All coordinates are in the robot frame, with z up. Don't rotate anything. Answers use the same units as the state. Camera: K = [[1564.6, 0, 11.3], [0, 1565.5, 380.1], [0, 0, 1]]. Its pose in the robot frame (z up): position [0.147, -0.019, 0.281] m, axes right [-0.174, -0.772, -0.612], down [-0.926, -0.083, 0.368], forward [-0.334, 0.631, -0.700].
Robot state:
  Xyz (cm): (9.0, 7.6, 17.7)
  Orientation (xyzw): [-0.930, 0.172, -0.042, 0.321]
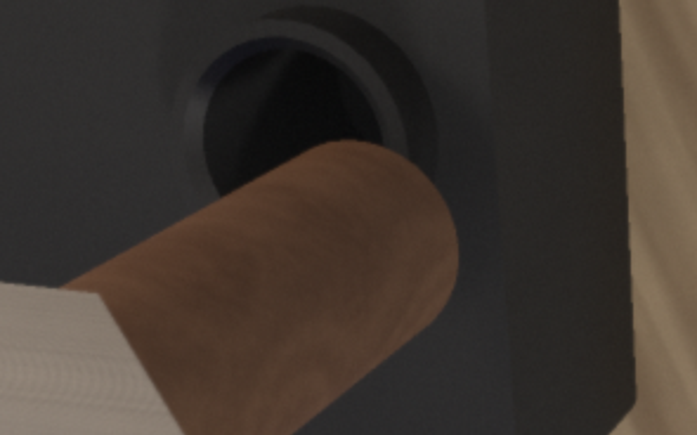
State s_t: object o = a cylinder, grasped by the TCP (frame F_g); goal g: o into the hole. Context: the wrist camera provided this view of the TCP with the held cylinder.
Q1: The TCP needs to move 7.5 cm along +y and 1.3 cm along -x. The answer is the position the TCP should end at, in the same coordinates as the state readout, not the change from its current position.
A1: (7.7, 15.1, 17.7)
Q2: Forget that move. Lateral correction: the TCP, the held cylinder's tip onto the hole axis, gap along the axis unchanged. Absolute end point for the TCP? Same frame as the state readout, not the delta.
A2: (9.9, 9.2, 17.7)
